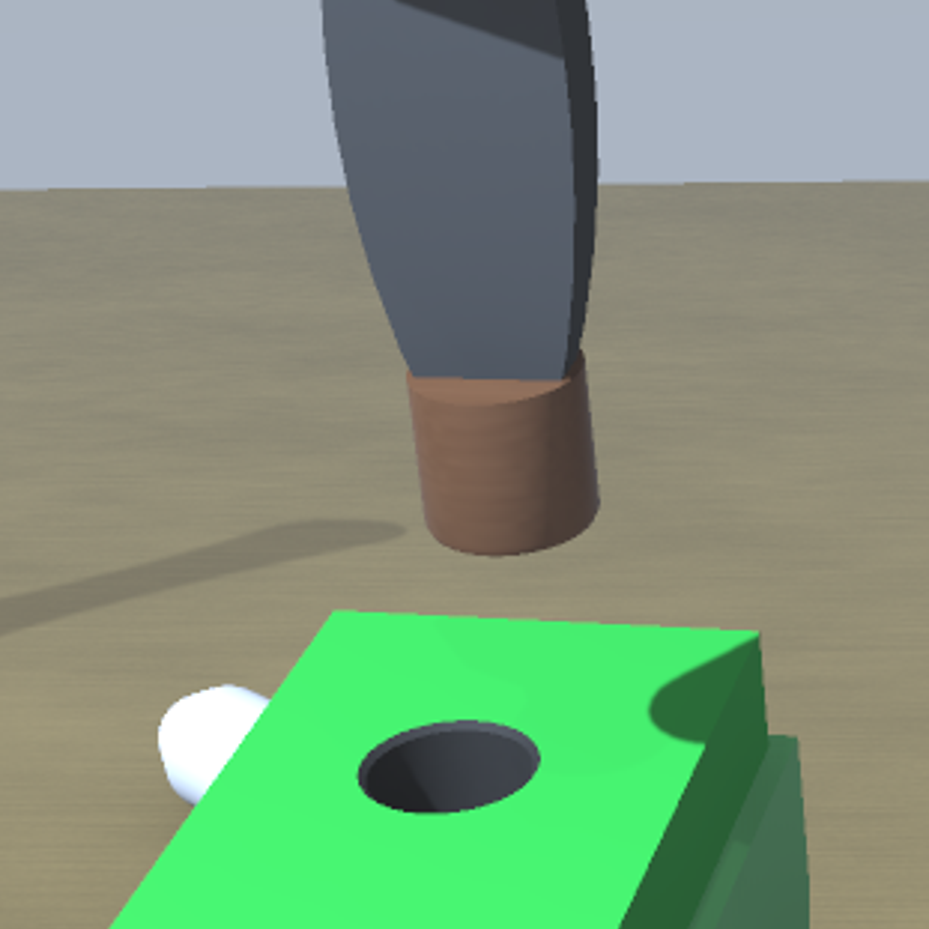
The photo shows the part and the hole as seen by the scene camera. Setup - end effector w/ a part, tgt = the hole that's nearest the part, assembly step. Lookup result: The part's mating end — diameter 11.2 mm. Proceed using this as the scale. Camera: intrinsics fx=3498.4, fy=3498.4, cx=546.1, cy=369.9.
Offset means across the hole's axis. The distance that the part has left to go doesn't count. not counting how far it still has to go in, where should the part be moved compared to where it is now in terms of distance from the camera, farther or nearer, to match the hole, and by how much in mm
farther, 6 mm
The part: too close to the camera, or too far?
Too close
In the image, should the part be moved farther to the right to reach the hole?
No
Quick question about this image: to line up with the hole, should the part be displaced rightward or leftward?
It should be displaced leftward.
